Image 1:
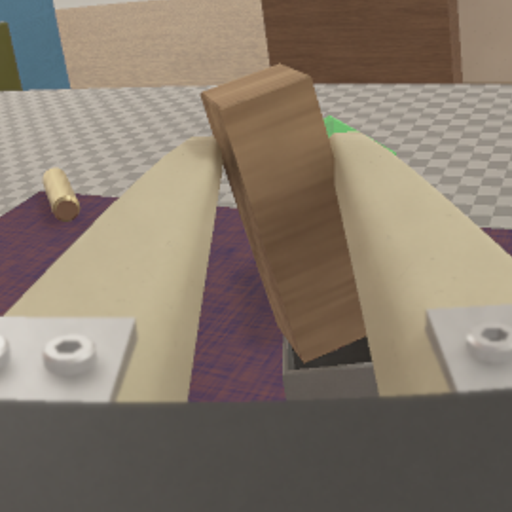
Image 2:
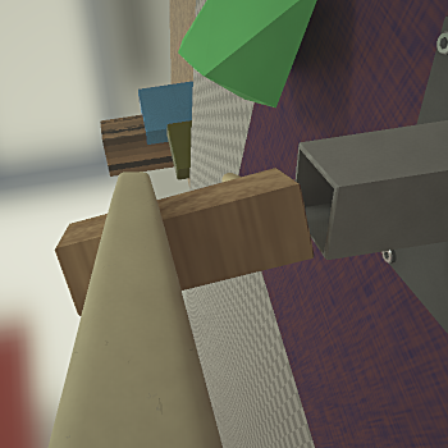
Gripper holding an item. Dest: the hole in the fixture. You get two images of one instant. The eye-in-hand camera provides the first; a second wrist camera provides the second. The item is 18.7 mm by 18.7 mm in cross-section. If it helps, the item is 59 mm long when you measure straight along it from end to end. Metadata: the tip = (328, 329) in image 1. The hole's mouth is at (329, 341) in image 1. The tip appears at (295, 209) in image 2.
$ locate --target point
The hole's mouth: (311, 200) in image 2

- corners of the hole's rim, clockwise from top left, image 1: (288, 322), (367, 314), (374, 361), (287, 370)
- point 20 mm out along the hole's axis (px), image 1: (320, 267)
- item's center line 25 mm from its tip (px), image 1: (298, 234)
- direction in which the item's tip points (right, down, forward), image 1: [0.28, 0.90, 0.34]
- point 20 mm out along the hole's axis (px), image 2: (235, 211)
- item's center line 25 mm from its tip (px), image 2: (198, 234)
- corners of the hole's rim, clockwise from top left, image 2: (299, 148), (334, 188), (323, 253), (293, 208)
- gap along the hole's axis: 5.5 mm
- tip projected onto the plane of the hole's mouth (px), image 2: (316, 206)
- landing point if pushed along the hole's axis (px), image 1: (330, 348)

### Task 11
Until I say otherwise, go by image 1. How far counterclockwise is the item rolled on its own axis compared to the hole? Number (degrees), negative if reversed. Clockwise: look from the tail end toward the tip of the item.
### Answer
20

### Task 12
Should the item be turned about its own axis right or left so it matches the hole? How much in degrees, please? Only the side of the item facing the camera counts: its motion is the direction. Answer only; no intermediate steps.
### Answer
20 deg left

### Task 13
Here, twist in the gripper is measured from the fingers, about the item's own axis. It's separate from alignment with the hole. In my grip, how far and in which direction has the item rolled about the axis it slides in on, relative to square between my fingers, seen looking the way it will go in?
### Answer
17° counterclockwise

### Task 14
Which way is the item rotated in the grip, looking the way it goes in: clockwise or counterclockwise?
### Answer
counterclockwise

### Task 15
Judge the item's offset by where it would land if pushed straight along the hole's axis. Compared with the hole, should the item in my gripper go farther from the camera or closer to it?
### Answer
It should go farther from the camera.

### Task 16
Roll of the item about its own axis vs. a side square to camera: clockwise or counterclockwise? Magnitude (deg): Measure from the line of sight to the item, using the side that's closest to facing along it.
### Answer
12 deg counterclockwise

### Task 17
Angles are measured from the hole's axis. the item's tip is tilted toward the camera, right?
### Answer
yes

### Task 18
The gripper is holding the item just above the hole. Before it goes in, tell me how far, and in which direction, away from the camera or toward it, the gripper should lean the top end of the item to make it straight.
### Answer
2 degrees, toward the camera

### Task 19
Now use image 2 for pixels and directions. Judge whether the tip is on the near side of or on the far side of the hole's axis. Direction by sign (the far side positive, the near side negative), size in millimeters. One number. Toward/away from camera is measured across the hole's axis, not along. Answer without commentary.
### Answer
-2.5

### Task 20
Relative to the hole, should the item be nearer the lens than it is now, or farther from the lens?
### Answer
Farther
